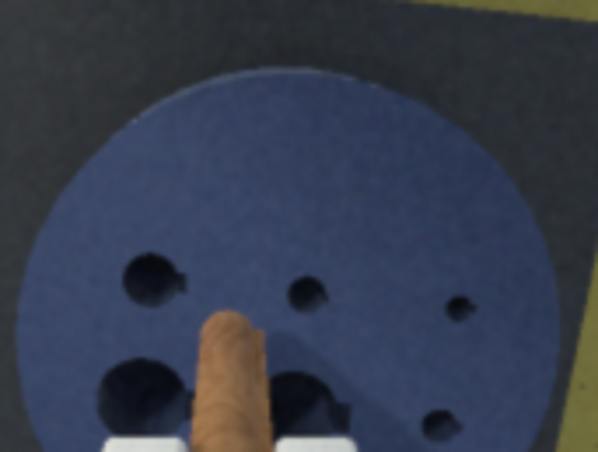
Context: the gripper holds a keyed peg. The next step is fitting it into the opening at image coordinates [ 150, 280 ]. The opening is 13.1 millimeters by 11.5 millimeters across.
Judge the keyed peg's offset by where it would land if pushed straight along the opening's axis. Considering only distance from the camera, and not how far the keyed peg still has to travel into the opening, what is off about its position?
It is too far from the camera
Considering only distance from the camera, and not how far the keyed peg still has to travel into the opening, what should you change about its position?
Move it closer to the camera
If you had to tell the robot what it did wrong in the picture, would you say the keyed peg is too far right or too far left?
I'd say it's too far right.
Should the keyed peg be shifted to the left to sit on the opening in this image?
Yes
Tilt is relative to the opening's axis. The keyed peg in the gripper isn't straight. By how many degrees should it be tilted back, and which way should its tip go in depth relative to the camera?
3°, tip away from the camera
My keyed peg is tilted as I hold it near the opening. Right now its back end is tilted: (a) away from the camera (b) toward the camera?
a
